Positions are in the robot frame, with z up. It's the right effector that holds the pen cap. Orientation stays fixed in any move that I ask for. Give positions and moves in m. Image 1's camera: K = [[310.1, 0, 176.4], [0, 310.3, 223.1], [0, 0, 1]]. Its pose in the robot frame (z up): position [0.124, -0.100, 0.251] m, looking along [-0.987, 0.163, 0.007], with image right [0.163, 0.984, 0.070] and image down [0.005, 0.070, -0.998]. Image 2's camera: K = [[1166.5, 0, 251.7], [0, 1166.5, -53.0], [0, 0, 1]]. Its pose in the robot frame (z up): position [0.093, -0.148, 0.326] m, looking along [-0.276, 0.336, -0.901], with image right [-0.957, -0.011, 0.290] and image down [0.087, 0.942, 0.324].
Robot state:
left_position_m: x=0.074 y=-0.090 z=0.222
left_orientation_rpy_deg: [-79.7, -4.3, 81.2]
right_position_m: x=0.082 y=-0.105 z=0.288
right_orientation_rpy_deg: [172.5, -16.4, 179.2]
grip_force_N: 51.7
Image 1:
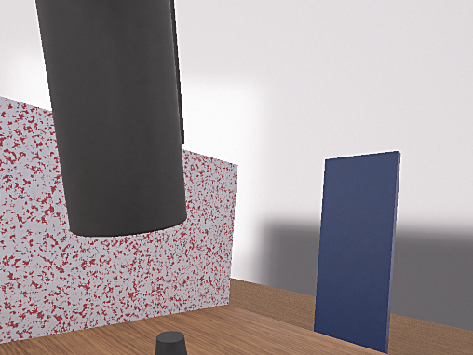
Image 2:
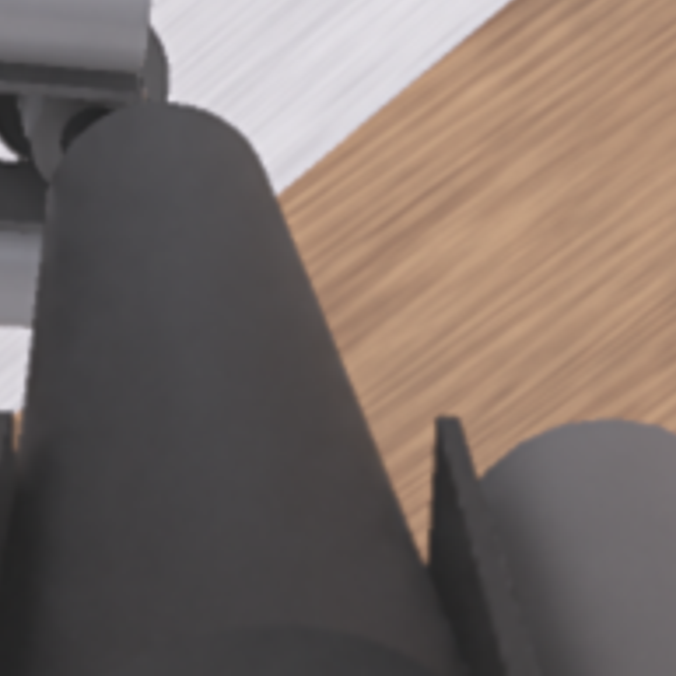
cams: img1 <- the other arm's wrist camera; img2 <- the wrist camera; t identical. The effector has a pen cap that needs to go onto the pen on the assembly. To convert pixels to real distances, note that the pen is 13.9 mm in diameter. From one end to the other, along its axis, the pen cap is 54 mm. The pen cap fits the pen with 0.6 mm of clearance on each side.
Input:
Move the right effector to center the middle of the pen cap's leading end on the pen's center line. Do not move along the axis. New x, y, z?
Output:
x=0.084 y=-0.100 z=0.289
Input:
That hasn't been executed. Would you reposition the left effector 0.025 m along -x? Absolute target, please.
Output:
x=0.049 y=-0.090 z=0.222
